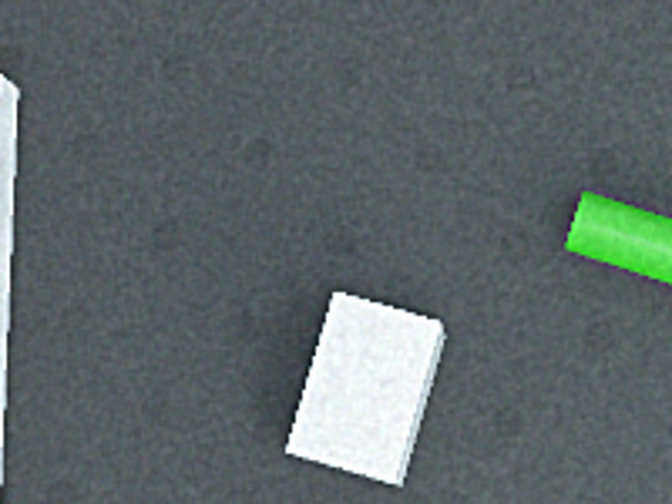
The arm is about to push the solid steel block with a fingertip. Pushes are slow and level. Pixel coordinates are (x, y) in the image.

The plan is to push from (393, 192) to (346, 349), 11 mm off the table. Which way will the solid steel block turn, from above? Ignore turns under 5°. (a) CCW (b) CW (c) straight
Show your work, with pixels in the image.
In the image, it goes mostly down.
The center of mass is at (368, 391).
The push's line passes left of the center of mass.
Pushing down, left of the center of mass, turns it counterclockwise.
Answer: a
